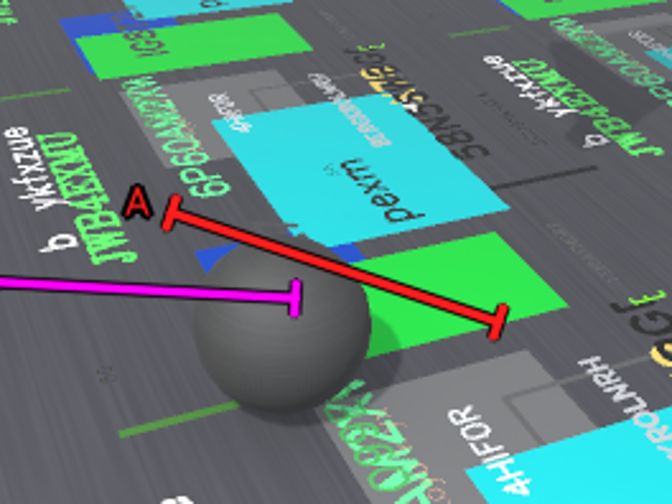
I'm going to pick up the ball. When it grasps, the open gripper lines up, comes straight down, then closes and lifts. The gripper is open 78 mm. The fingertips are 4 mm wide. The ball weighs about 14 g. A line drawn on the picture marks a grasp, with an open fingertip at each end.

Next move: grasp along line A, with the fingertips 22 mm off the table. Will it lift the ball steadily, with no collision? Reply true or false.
false
